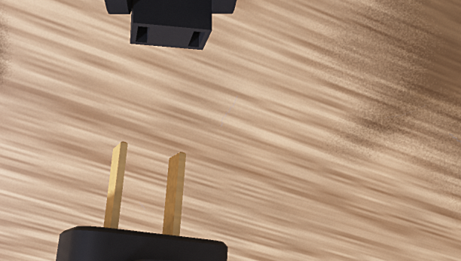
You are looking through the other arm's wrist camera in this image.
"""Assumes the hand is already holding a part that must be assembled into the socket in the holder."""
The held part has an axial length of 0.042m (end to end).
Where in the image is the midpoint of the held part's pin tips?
(149, 149)

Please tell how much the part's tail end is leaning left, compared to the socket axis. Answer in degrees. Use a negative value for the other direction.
+3.9

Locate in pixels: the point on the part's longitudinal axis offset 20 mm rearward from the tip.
(139, 246)

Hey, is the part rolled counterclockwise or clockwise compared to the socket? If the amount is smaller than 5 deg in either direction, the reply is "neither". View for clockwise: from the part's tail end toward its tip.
clockwise

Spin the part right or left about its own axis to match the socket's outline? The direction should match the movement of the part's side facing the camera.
left

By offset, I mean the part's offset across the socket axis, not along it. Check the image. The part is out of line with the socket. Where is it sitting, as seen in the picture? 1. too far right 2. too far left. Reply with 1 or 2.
2

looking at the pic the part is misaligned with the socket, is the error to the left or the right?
to the left

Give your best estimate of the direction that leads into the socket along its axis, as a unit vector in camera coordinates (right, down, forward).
[0.02, -0.96, 0.27]

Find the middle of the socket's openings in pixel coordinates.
(169, 37)

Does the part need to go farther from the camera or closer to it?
Farther from the camera, by 2.7 mm.

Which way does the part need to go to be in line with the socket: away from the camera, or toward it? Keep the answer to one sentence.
It needs to go away from the camera.

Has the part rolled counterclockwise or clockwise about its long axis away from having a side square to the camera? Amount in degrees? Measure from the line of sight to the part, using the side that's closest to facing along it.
clockwise, 16.6 deg

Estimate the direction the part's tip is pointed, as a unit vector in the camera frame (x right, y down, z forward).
[0.09, -0.96, 0.28]

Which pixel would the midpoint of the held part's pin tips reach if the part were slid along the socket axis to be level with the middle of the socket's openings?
(153, 30)

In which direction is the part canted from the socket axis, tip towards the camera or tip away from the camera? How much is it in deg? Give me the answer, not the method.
towards, 0.1 deg

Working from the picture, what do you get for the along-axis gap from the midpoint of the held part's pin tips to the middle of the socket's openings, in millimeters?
27.9 mm
